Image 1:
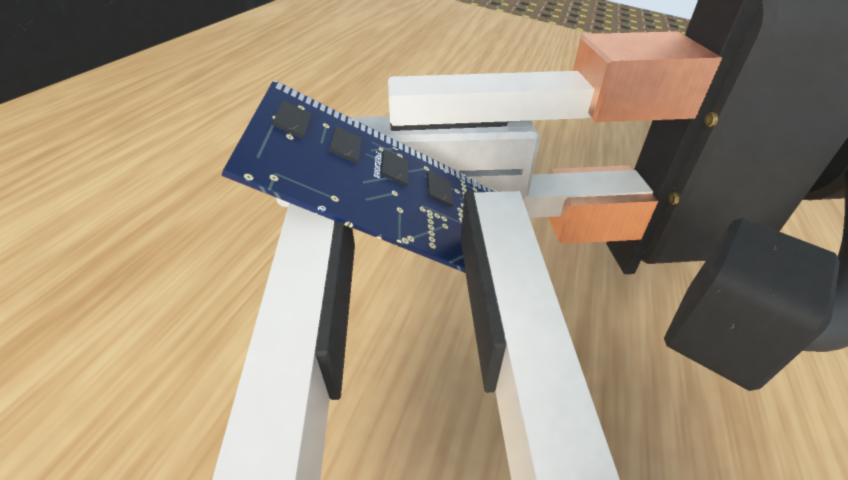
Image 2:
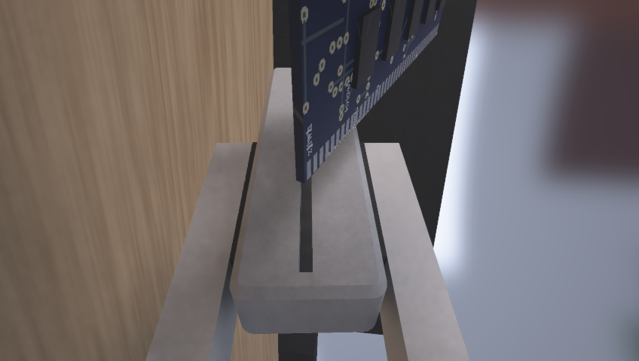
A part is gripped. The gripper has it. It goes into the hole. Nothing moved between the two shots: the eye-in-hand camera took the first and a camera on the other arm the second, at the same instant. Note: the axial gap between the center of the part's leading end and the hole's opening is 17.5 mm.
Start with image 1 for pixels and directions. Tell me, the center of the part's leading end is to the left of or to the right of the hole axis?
Right

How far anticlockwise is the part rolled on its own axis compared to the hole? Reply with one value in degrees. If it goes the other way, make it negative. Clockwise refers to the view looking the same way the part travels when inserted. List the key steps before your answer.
Across its leading end, its midline runs from [279, 85] to [514, 201]
Matched to the hole, that would run from [276, 152] to [542, 147]
So it's rolled about 31° clockwise
So: -31

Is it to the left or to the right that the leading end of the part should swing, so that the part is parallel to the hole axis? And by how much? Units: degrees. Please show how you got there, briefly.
Leading end at [410, 149]
30 mm back along its center line: [411, 212]
If it were straight, that would be at [413, 212]
The difference has a component of 1.6 px to the left
At about 4.05 px/mm, that's 1.6 / 4.05 = 0.4 mm
Its rear end leans asin(0.4 / 30) = 1° that way, so its leading end points to the right
So: 1° left

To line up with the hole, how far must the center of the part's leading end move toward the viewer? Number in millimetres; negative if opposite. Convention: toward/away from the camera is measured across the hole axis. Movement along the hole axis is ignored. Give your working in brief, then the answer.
Image 1: leading end at [410, 149], hole at [406, 175]
Image 2: leading end at [390, 83], hole at [306, 139]
Let g be the gap along the axis, d the offset away from image 1's camera, and s the offset to the right in image 1
s ≈ 1.5 mm
In image 1 it looks -7.5 mm out along the axis: 0.55 g + 0.83 d - 0.01 s = -7.5
In image 2 it looks 13.4 mm out along the axis: 0.81 g - 0.58 s = 13.4
Solving: g = 17.6 mm, d = -20.7 mm
So: -20.7

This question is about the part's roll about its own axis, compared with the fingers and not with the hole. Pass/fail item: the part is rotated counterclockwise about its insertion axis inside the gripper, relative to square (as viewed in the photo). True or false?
False
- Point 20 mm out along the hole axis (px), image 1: [408, 209]
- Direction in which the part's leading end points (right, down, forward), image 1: [-0.04, -0.67, 0.75]
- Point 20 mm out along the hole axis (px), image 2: [305, 70]
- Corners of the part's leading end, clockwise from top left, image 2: [430, 36], [435, 36], [310, 177], [302, 174]
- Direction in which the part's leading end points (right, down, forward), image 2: [-0.01, 0.75, 0.66]
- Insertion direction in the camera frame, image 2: [-0.02, 0.74, 0.67]
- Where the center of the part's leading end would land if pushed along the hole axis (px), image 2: [379, 141]
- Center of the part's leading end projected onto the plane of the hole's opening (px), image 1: [408, 122]
